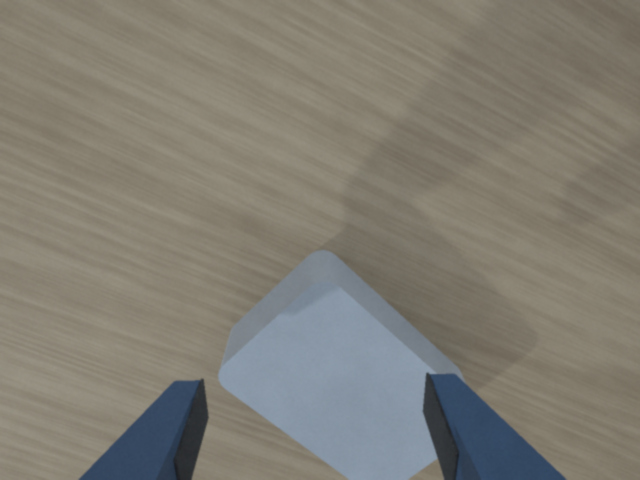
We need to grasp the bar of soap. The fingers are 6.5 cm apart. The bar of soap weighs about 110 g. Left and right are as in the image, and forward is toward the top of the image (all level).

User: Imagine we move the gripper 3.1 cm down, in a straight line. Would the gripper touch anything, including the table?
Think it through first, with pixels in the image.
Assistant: Path of the gripper's tip: [315, 395] to [314, 336]
Height above the table: 5.2 cm to 2.1 cm
After 2.6 cm, a finger hits the bar of soap at [406, 359].
Answer: Yes

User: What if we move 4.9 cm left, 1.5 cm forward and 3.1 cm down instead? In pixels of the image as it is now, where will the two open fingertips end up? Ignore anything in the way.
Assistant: [79, 302] and [267, 297]

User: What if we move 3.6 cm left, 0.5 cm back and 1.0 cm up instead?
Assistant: [71, 437] and [304, 431]

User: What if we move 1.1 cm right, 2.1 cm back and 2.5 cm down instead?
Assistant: [255, 397] and [432, 392]

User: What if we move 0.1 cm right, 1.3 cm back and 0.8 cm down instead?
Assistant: [220, 411] and [419, 405]

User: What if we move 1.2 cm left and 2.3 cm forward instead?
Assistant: [155, 332] and [388, 326]

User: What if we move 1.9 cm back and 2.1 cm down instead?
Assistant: [223, 399] and [406, 394]
